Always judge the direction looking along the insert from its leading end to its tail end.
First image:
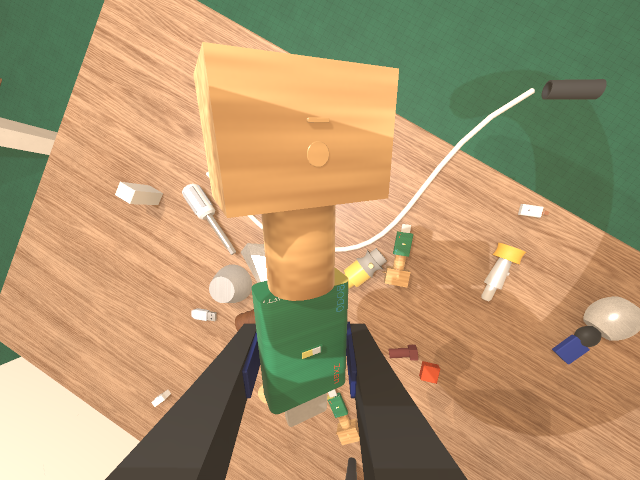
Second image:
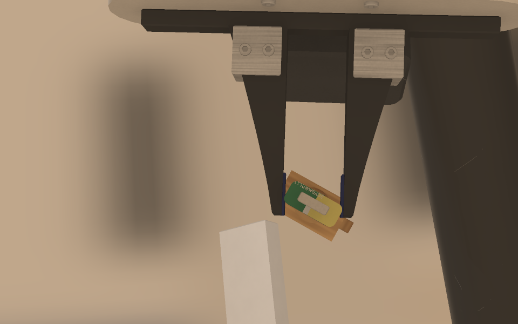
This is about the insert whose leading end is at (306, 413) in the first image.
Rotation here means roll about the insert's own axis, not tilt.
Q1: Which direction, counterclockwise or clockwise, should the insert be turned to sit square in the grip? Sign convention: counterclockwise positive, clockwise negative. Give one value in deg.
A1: 27.3
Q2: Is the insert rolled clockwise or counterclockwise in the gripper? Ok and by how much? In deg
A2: 27.3° clockwise
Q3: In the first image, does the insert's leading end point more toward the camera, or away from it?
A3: away
